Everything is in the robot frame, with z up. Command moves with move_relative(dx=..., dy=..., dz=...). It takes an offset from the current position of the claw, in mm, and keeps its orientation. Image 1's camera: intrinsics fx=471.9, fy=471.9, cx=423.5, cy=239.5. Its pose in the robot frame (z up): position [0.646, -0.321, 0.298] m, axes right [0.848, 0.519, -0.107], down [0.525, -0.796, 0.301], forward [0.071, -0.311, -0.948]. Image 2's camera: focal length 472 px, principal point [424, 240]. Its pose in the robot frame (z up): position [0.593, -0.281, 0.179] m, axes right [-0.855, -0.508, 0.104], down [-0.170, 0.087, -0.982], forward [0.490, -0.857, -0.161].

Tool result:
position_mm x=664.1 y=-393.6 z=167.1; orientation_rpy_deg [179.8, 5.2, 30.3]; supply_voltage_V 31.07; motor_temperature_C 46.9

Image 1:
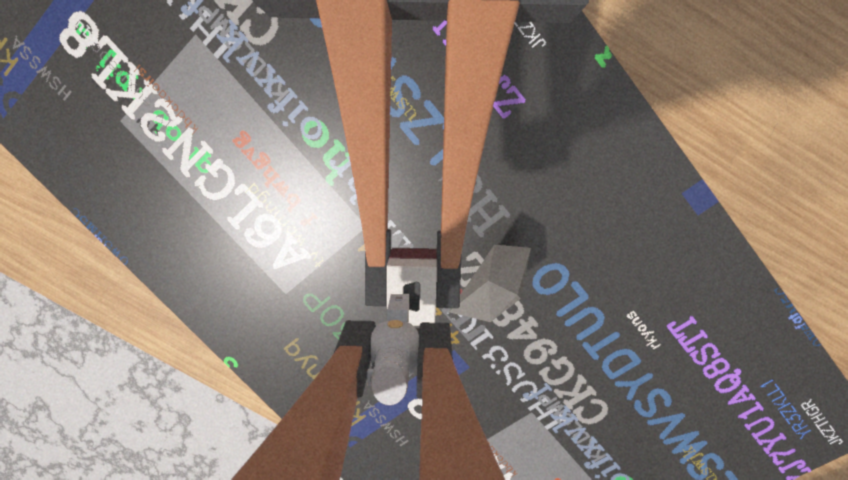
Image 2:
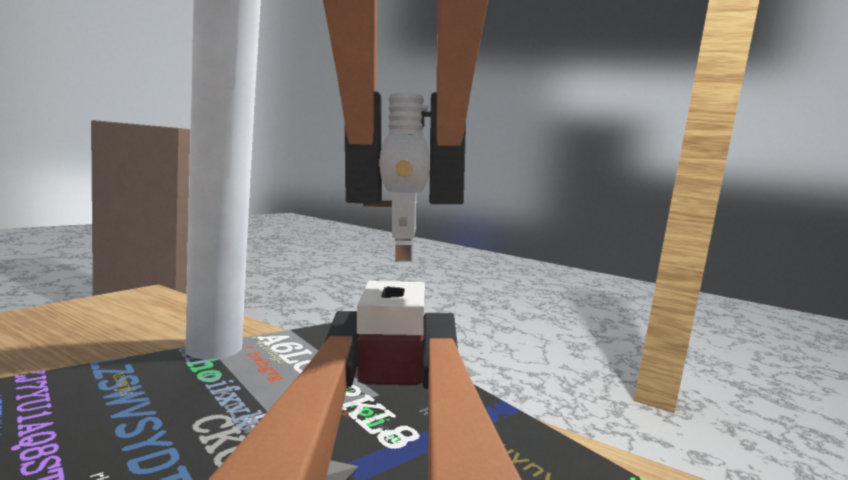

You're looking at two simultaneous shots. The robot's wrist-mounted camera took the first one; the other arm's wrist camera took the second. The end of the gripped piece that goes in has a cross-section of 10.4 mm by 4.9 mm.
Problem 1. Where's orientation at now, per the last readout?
[179.8, 5.2, 30.3]
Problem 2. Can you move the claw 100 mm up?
move_relative(dx=0.0, dy=0.0, dz=100.0)
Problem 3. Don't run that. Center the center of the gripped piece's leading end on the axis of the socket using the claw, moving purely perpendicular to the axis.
move_relative(dx=2.4, dy=1.8, dz=-0.3)
